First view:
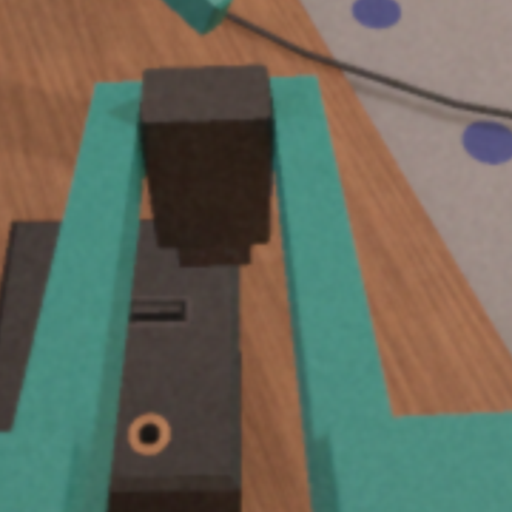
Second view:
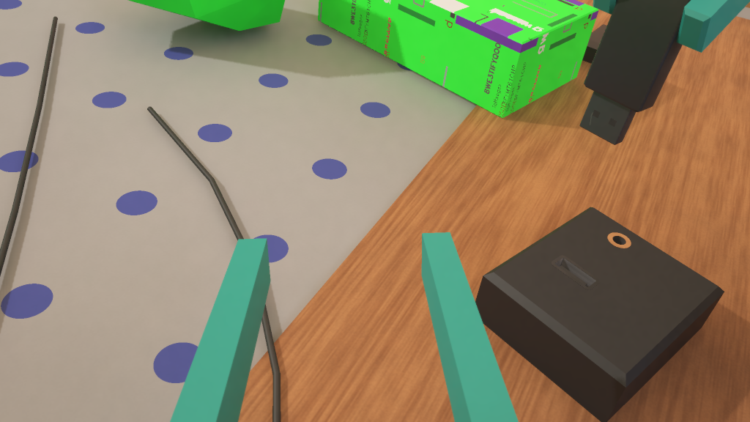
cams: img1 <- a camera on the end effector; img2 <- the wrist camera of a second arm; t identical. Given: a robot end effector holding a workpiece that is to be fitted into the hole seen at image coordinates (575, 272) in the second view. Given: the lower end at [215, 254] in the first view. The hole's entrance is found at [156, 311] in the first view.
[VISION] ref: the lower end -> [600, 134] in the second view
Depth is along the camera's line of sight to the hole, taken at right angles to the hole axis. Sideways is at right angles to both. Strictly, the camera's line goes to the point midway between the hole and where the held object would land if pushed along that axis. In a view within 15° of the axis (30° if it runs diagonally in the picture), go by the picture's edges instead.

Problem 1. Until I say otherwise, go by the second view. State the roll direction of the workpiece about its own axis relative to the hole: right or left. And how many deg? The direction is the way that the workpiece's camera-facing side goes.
right, 2 degrees
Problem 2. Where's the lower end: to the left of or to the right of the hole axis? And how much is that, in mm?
left, 7.9 mm
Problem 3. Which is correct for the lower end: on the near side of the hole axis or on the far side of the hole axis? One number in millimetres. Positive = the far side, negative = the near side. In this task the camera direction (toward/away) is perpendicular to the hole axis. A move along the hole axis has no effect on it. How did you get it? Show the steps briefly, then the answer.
The second view: lower end at [600, 134], hole at [575, 272]
The first view: lower end at [215, 254], hole at [156, 311]
Let g be the gap along the axis, d the offset away from the second view's camera, and s the offset to the right in the second view
s ≈ -7.9 mm
In the second view it looks 39.3 mm out along the axis: 0.77 g + 0.64 d + 0.02 s = 39.3
In the first view it looks 7.6 mm out along the axis: 0.48 g - 0.85 d - 0.19 s = 7.6
Solving: g = 38.9 mm, d = 14.8 mm
Answer: 14.8
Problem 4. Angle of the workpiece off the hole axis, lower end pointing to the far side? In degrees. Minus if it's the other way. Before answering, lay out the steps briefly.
Lower end at [600, 134]
30 mm back along its center line: [644, 34]
If it were straight, that would be at [637, 36]
The difference has a component of 4.6 px to the far side
At about 1.43 px/mm, that's 4.6 / 1.43 = 3.2 mm
Its upper end leans asin(3.2 / 30) = 6° that way, so its lower end points to the near side
Answer: -6
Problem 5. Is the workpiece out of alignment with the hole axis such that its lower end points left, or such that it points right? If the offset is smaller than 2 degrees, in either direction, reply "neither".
left
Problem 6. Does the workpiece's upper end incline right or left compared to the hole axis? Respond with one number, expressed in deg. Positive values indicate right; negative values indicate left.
3
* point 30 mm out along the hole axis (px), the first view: [145, 228]
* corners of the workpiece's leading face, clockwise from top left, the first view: [179, 243], [250, 240], [251, 265], [179, 268]
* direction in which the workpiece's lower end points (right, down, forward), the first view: [0.00, 0.60, 0.80]
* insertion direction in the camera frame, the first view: [0.00, 0.68, 0.73]
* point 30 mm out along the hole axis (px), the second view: [607, 194]
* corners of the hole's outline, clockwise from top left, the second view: [554, 263], [563, 257], [596, 280], [587, 287]
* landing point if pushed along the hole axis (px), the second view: [561, 235]
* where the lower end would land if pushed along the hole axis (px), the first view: [219, 361]
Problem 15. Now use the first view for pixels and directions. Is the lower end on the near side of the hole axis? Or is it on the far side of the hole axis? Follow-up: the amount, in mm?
near side, 12.2 mm
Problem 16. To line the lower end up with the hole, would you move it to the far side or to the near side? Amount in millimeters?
far side, 12.2 mm
